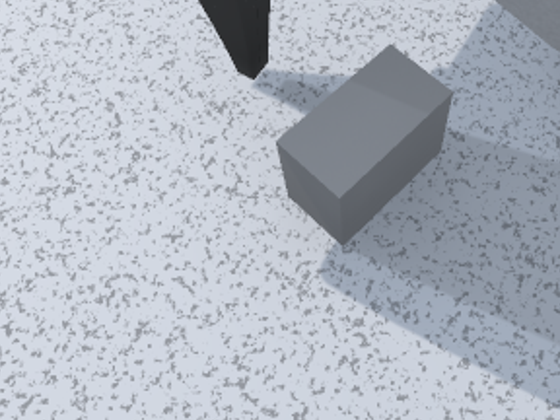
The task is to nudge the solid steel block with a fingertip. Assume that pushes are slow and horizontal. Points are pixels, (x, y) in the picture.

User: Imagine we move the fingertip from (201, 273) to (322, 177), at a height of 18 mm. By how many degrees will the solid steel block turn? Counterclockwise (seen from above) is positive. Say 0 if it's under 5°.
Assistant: 0
